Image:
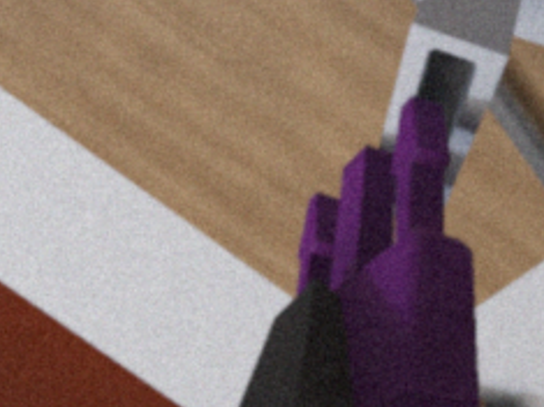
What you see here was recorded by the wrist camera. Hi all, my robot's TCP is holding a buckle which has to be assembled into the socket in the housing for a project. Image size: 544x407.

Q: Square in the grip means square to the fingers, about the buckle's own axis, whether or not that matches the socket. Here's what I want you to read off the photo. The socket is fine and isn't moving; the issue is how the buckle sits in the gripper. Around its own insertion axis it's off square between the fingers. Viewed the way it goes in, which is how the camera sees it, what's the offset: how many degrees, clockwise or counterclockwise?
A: 12 degrees counterclockwise
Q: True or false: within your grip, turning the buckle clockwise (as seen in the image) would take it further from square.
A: False
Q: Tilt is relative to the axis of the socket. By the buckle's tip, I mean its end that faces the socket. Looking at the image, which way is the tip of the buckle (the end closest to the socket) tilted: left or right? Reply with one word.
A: left
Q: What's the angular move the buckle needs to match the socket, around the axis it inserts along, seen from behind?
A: 19 degrees counterclockwise
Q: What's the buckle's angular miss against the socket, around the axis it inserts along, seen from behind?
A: 19 degrees clockwise
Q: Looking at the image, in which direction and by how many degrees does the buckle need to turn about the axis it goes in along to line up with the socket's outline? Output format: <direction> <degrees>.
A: counterclockwise 19
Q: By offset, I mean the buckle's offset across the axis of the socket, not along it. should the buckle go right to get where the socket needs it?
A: yes
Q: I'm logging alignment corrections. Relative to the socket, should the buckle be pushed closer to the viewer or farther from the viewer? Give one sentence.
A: It should be pushed closer to the viewer.
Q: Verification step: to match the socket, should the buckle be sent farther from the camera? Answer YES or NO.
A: NO
